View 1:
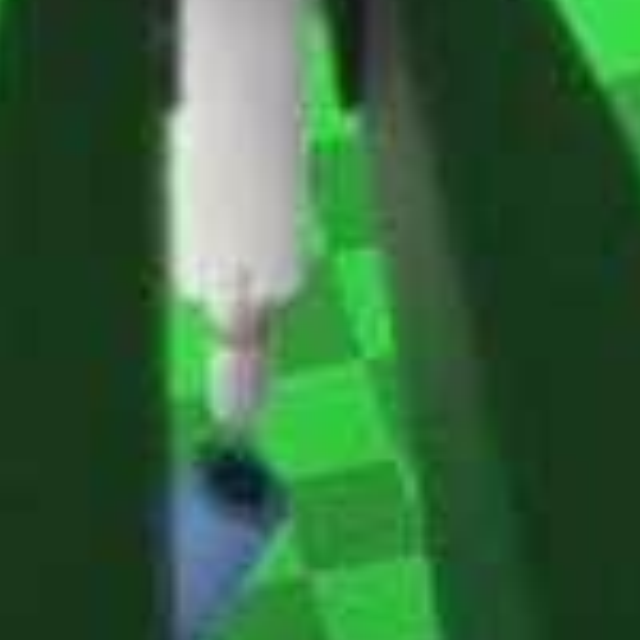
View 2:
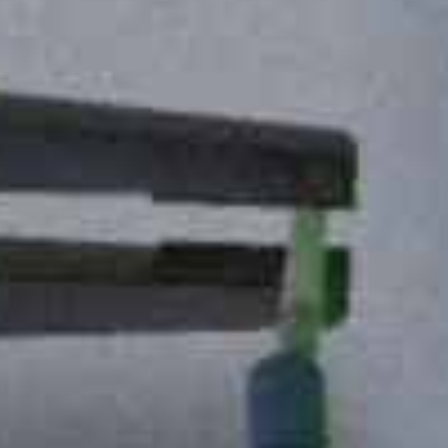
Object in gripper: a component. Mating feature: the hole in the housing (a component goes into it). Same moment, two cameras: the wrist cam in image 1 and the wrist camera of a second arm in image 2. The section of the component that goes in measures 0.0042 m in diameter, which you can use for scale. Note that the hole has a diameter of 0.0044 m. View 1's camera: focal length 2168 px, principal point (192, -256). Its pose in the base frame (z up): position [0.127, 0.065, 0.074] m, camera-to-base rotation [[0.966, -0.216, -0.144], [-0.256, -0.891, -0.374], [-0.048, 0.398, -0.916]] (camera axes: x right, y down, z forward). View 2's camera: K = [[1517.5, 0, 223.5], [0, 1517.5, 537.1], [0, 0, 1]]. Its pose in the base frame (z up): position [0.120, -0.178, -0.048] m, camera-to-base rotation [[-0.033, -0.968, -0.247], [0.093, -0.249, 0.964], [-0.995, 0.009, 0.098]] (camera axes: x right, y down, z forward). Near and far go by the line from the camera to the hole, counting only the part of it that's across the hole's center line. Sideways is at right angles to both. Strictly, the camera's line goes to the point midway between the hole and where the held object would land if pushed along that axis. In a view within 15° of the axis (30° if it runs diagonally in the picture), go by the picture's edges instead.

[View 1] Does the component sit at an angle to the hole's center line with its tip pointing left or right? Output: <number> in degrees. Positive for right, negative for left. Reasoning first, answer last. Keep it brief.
Tip at (238, 413)
20 mm back along its center line: (241, 158)
If it were straight, that would be at (370, 195)
The difference has a component of 129.0 px left
At about 16.23 px/mm, that's 129.0 / 16.23 = 7.9 mm
Its rear end leans asin(7.9 / 20) = 23° that way, so its tip points right
=> 23

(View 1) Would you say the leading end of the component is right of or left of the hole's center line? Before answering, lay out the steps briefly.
Tip at (238, 413), hole at (240, 481)
Gap along the axis ≈ 4.5 mm
Pushed straight in, it lands at (210, 459)
Its miss has a component of 37.4 px left
Scale that way ≈ 15.24 px/mm
Offset = 37.4 / 15.24 = 2.5 mm
=> Left

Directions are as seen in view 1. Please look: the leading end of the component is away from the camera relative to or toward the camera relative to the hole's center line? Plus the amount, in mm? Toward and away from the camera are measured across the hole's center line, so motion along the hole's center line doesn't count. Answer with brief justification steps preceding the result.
View 1: tip at (238, 413), hole at (240, 481)
View 2: tip at (295, 357), hole at (285, 376)
Let g be the gap along the axis, d the offset away from view 1's camera, and s the offset to the right in view 1
s ≈ -2.5 mm
In view 1 it looks 3.5 mm out along the axis: 0.75 g + 0.66 d + 0.01 s = 3.5
In view 2 it looks 1.0 mm across the axis (right is positive): 0.93 d - 0.36 s = 1.0
Solving: g = 4.6 mm, d = 0.1 mm
=> Away, 0.1 mm
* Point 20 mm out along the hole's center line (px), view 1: (371, 270)
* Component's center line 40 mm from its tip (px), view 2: (309, 230)
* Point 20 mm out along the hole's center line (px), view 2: (281, 234)
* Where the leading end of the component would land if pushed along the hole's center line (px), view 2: (297, 391)

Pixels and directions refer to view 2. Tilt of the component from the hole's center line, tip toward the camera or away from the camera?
Toward
